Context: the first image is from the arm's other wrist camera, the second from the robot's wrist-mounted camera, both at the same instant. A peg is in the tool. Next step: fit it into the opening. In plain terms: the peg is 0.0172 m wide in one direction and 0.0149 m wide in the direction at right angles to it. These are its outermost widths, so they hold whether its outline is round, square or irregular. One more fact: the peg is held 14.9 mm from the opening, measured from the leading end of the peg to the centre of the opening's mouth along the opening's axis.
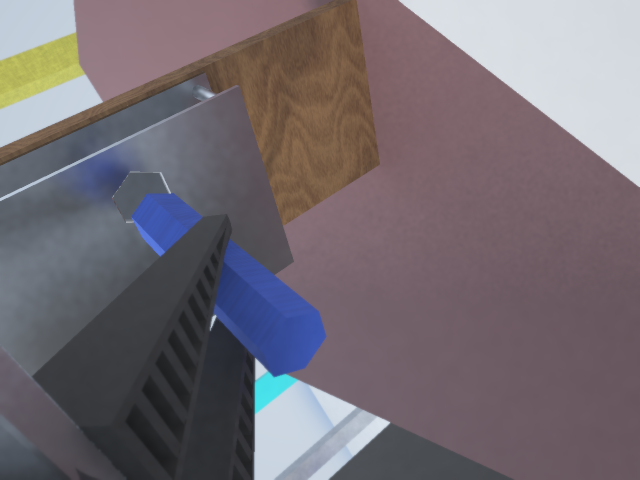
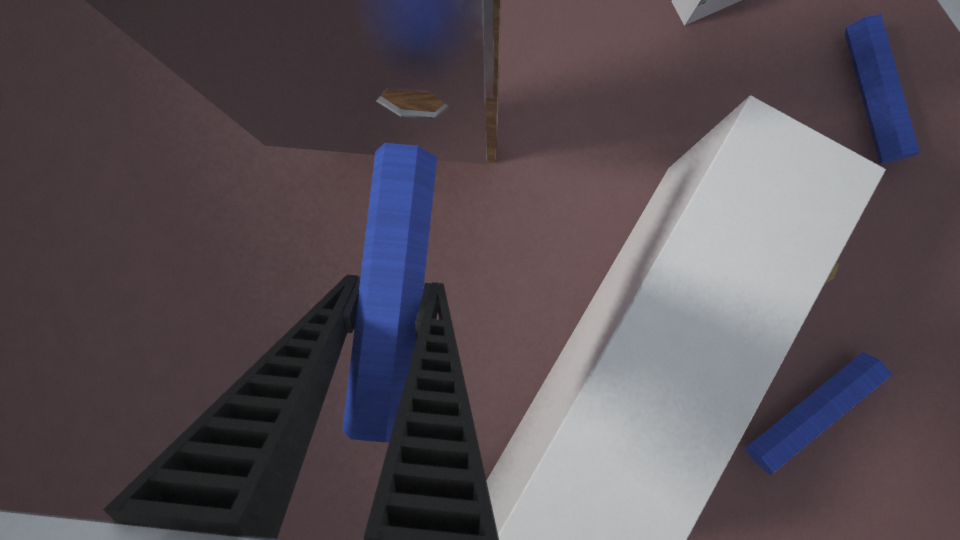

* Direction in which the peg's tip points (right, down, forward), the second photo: [0.09, -0.99, 0.10]
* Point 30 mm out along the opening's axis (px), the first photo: (181, 232)
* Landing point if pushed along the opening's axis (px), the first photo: (140, 199)

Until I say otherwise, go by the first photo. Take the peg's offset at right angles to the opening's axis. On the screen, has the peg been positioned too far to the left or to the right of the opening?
It has been positioned too far to the left.

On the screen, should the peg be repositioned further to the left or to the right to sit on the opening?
It should be repositioned further to the right.
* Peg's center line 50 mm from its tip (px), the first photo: (237, 289)
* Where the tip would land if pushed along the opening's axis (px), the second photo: (412, 102)
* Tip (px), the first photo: (158, 215)
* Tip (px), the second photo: (406, 154)
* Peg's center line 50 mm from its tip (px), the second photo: (385, 336)
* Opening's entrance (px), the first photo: (143, 197)
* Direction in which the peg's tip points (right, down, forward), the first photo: [-0.61, -0.40, 0.68]
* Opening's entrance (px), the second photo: (412, 104)
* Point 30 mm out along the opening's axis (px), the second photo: (400, 208)
